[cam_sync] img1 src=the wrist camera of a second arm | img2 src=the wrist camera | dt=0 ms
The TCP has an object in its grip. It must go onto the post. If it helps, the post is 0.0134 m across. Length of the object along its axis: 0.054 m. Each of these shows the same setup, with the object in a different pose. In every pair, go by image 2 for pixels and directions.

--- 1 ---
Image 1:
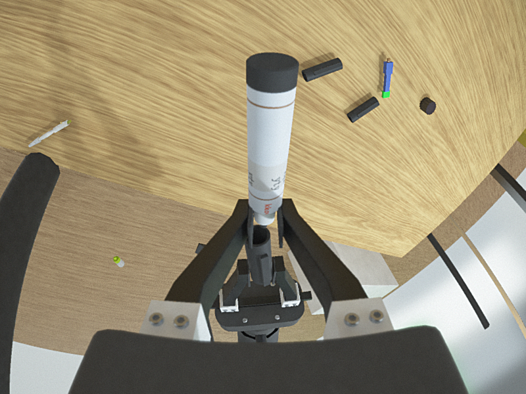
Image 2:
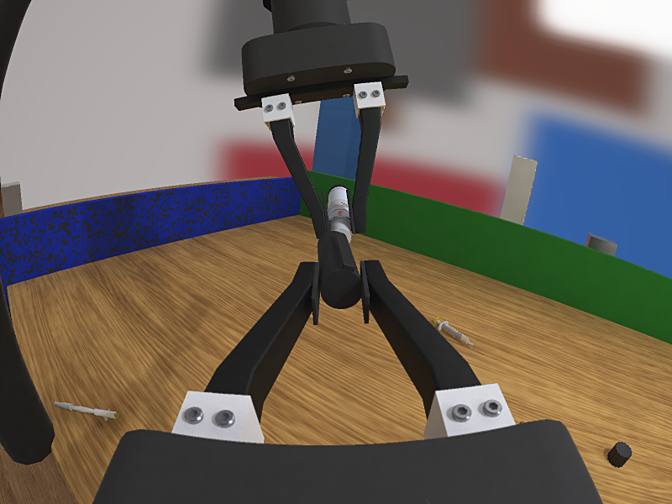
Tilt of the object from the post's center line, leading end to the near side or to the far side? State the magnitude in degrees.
far side, 6 degrees
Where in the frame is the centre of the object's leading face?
(333, 245)

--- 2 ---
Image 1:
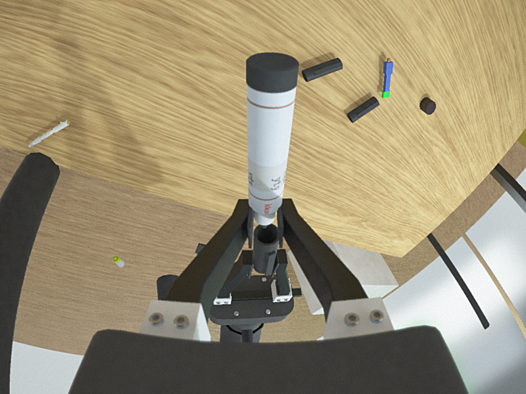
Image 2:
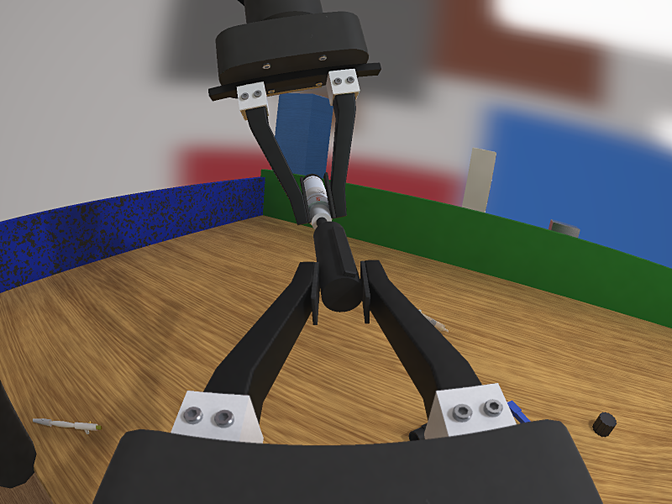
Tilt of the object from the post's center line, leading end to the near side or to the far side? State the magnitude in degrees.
near side, 3 degrees
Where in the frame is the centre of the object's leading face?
(329, 235)
